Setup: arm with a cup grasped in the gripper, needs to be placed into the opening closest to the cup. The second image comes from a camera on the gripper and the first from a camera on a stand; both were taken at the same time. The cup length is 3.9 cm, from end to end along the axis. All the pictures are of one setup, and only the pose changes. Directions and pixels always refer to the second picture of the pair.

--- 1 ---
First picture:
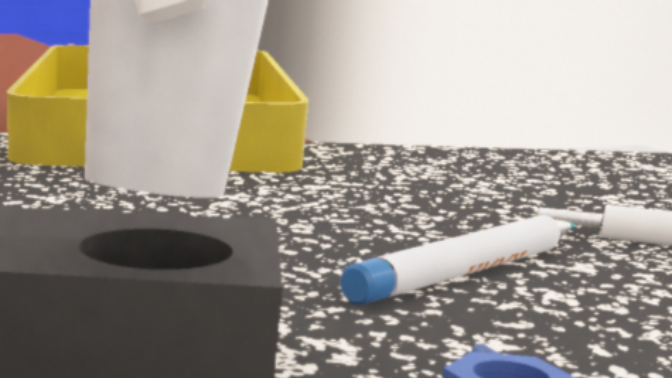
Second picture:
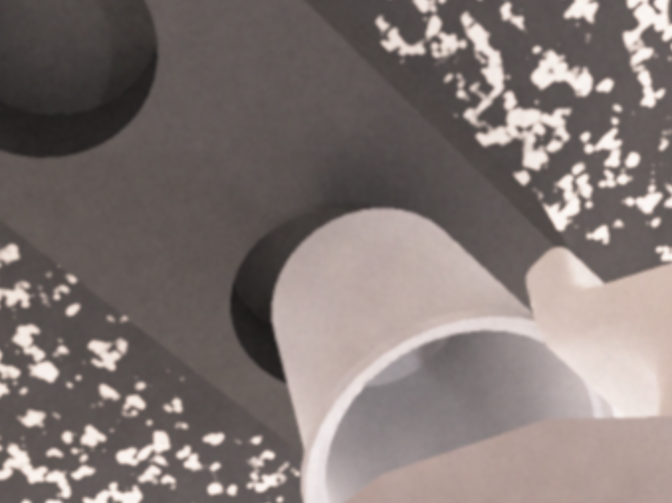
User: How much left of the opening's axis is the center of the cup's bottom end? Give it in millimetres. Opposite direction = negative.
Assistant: -4.9
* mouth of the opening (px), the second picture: (335, 303)

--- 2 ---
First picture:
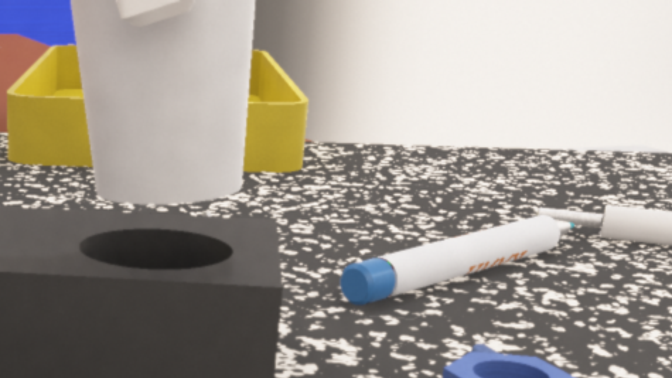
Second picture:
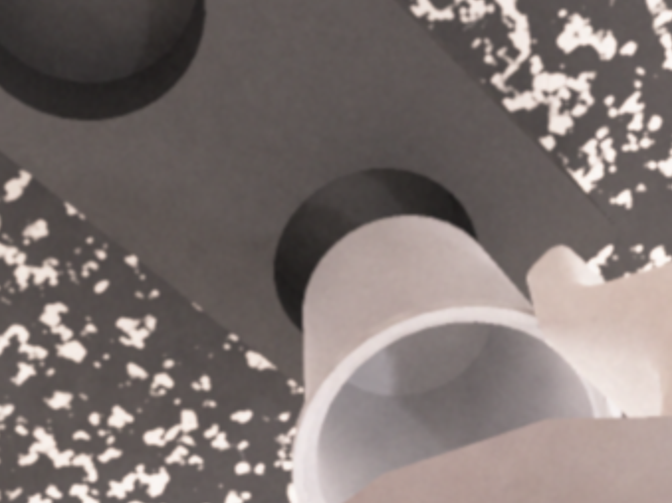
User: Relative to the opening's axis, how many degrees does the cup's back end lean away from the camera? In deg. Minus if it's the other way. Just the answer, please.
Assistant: -4
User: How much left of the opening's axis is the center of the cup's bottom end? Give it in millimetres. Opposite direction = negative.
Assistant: -0.8
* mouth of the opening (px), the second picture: (377, 265)
